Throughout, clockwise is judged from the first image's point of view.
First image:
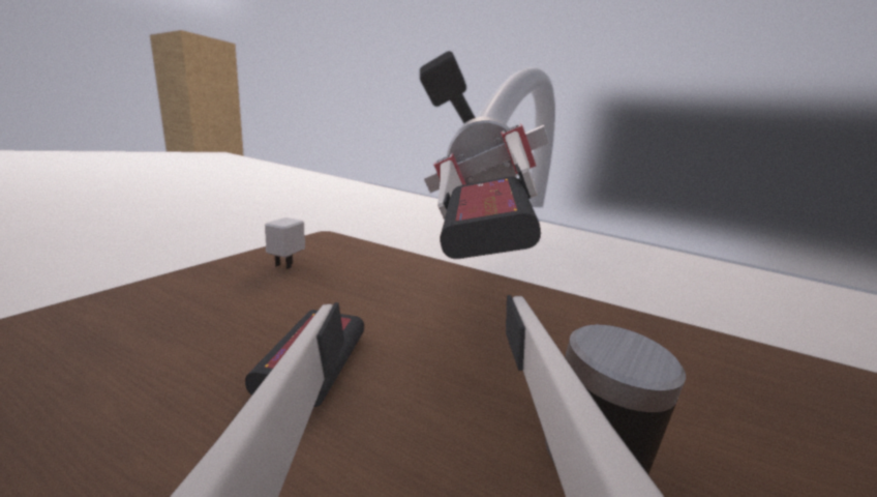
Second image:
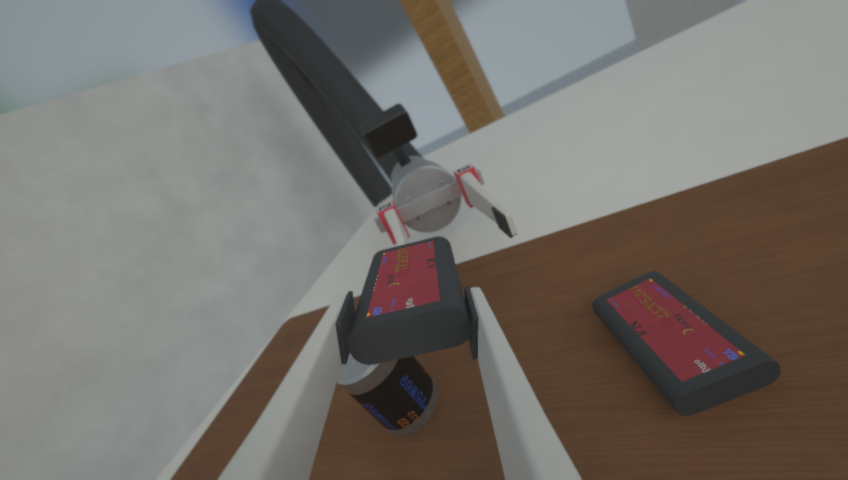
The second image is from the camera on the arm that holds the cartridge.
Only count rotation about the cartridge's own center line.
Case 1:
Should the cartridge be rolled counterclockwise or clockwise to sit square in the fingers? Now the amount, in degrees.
Counterclockwise, 12.0°
